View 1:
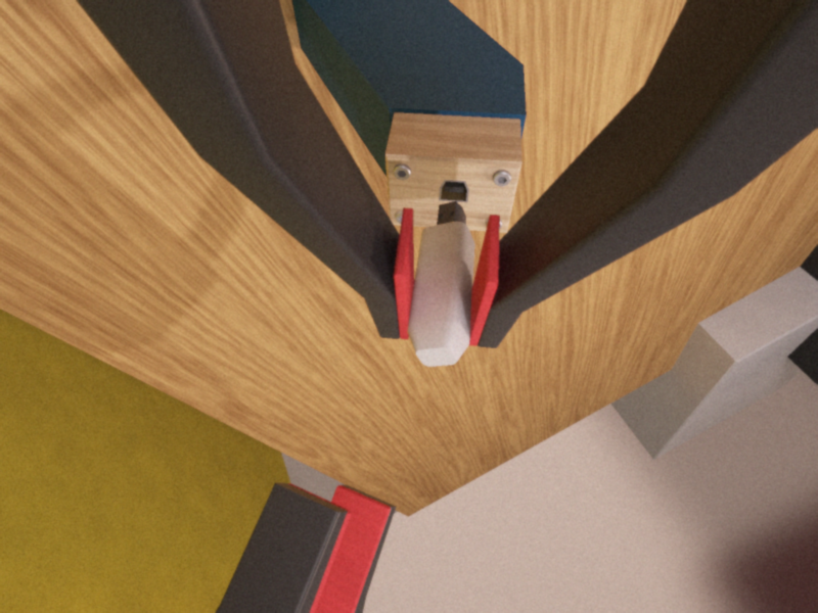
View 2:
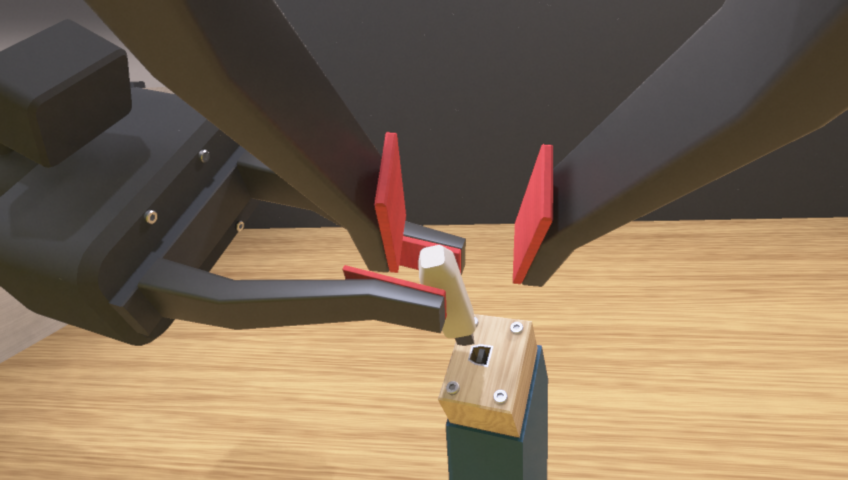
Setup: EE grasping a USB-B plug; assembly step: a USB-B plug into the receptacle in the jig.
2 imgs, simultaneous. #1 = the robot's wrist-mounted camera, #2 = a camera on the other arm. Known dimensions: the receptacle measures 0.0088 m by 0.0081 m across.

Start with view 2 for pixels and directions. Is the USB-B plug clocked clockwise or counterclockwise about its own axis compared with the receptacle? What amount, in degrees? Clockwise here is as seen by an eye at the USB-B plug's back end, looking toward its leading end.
21 degrees counterclockwise
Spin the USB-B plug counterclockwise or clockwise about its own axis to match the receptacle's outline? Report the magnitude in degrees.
21 degrees clockwise
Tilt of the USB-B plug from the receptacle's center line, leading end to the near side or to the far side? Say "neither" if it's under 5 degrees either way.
neither
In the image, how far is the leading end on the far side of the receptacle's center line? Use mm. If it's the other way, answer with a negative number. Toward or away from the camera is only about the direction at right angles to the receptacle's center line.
1.6
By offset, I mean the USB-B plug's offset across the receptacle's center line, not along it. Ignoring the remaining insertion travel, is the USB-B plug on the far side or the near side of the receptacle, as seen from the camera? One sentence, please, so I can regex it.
It is on the far side.
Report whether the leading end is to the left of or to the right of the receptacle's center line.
left
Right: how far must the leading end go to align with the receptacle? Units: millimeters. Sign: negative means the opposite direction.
3.3
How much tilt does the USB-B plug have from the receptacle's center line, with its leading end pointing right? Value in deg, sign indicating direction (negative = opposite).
1
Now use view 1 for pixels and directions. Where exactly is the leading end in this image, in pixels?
(451, 210)
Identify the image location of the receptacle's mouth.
(454, 191)
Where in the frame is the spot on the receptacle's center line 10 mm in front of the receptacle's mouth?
(452, 211)
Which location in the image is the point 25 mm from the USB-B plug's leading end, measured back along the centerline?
(445, 270)
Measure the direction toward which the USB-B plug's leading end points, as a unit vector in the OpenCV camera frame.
[0.12, -0.80, 0.58]
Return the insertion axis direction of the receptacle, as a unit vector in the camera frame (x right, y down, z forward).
[0.11, -0.81, 0.58]
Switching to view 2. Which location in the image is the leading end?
(465, 337)
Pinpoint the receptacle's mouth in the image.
(480, 354)
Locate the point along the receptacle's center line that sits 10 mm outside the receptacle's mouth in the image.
(475, 342)
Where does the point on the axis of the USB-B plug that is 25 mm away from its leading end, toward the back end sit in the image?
(451, 303)
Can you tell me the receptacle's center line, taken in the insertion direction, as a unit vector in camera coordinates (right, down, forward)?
[0.26, 0.66, 0.70]
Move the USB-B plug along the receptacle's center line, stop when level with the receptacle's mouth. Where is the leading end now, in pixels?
(471, 354)
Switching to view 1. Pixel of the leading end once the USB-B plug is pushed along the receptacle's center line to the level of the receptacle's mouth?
(453, 182)
